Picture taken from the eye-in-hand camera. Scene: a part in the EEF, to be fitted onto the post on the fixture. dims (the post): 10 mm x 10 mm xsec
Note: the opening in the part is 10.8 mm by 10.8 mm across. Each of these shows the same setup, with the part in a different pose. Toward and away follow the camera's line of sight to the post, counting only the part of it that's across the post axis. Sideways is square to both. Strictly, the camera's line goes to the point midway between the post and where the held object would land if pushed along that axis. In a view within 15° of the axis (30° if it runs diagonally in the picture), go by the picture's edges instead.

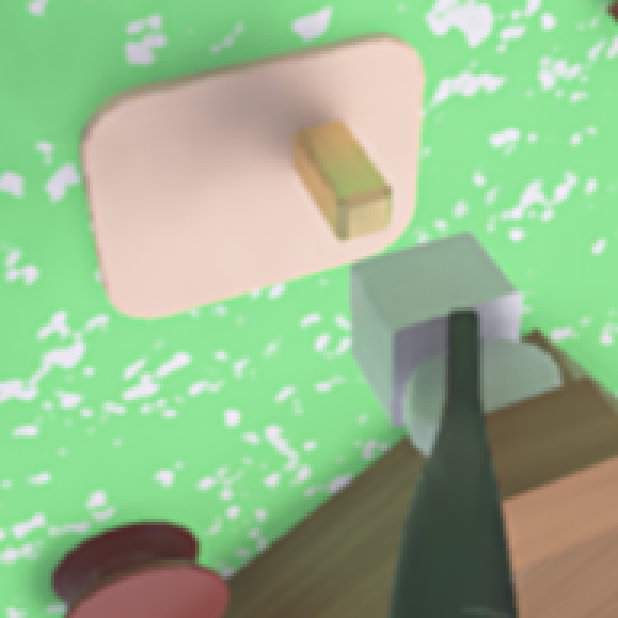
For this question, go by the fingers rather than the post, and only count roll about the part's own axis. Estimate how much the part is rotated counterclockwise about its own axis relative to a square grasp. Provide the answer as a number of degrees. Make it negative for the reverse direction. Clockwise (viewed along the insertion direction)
-1
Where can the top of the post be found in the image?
[368, 219]

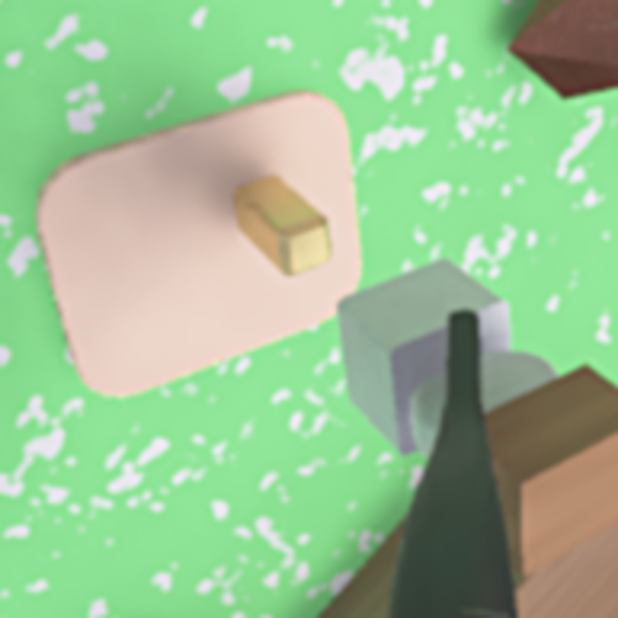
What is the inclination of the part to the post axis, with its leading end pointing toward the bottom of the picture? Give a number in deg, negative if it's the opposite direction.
0
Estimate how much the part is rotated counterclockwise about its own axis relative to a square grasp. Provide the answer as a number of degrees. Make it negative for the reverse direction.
0
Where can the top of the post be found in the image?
[309, 249]

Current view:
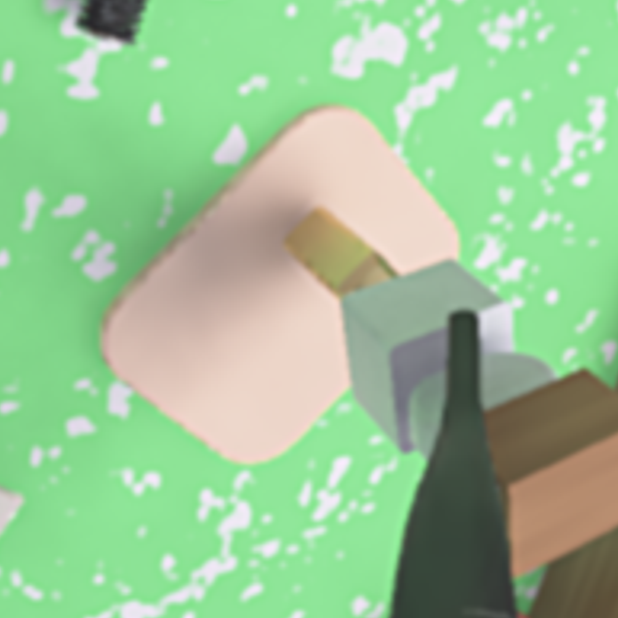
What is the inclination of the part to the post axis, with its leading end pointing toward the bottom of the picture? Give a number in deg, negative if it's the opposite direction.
-2
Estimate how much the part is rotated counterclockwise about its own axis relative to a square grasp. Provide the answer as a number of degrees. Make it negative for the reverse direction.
0
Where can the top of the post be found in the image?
[374, 291]

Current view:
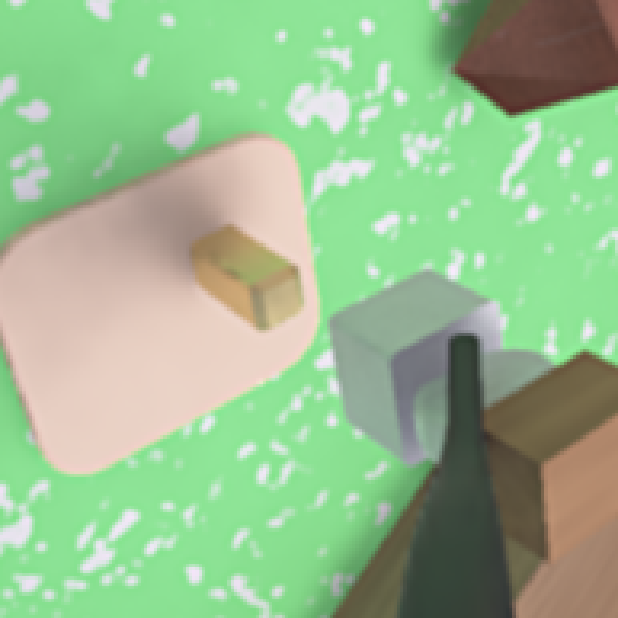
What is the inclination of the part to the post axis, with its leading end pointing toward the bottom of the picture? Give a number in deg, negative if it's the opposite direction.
0
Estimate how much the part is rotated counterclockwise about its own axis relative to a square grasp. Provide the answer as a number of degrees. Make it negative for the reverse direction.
0
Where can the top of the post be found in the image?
[283, 302]

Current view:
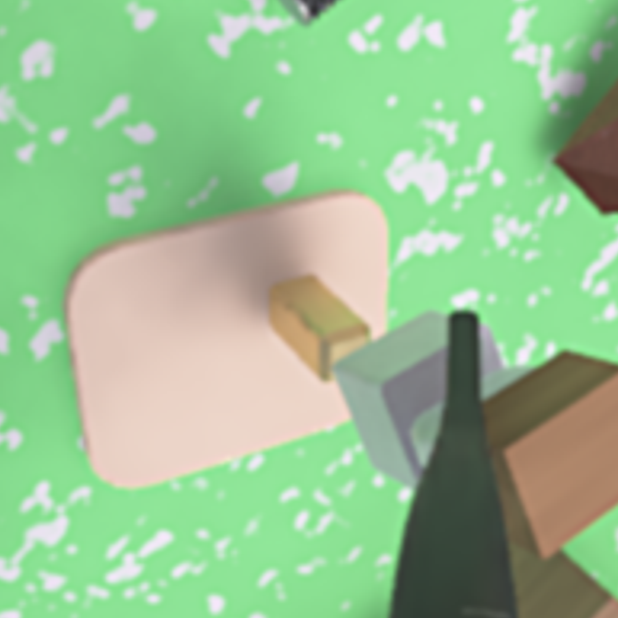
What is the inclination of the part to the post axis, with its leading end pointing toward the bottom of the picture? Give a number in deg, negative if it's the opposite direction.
11
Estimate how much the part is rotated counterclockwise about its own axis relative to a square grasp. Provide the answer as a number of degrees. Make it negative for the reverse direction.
5
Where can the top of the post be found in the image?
[349, 357]

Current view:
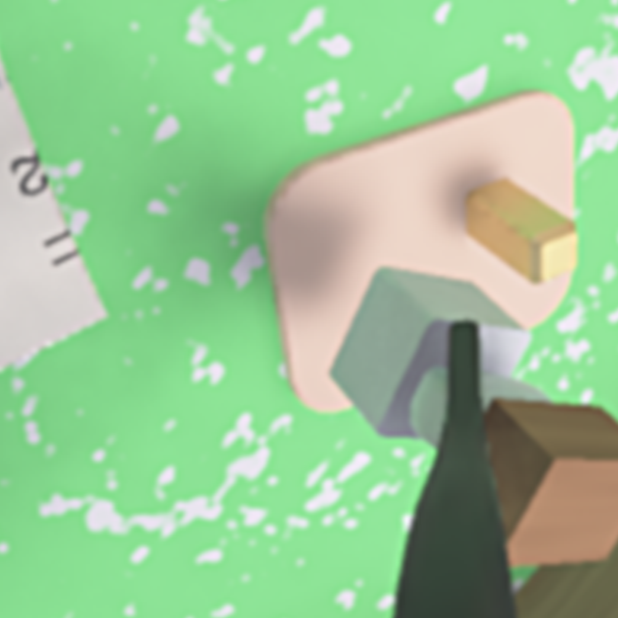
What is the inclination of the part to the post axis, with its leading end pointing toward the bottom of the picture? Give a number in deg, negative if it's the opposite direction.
-3
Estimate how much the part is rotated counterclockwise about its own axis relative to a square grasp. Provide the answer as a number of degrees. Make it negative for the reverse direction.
-31
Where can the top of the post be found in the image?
[559, 256]

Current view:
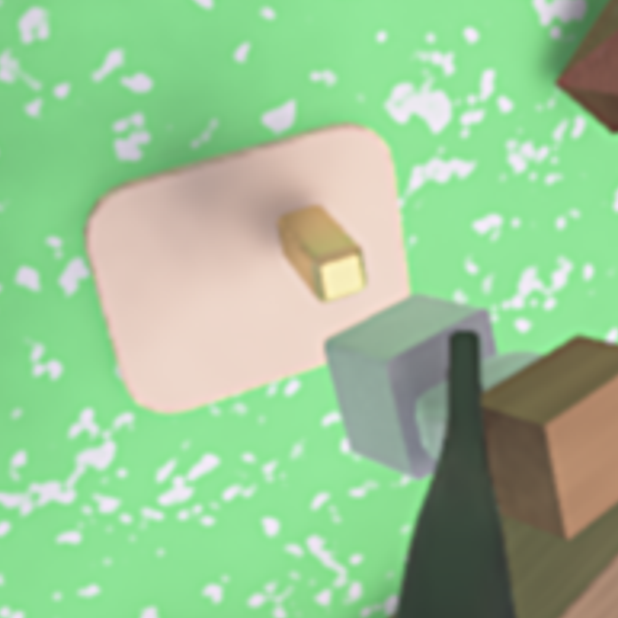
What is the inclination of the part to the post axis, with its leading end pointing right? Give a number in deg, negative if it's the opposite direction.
-21
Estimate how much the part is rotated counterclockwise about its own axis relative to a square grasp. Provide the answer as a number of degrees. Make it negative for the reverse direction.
-2
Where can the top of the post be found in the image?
[342, 277]

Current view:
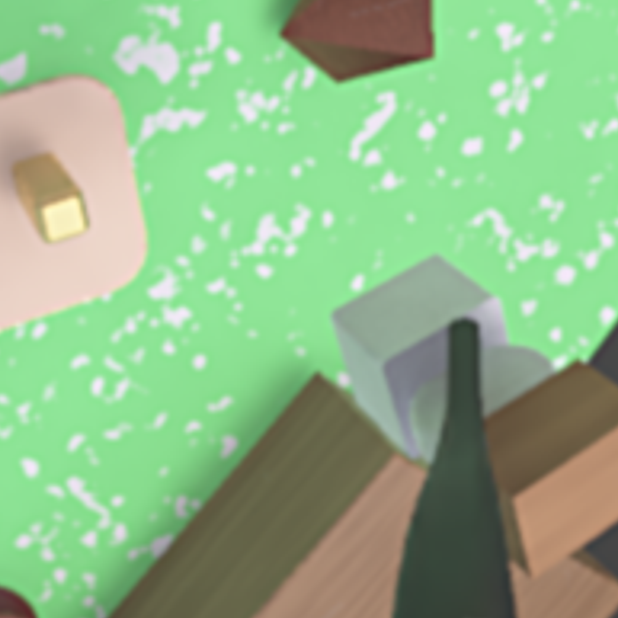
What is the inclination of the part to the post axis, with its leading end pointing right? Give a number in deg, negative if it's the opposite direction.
0
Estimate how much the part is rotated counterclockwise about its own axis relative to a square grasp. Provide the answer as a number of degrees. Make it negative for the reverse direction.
9
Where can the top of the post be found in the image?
[64, 219]
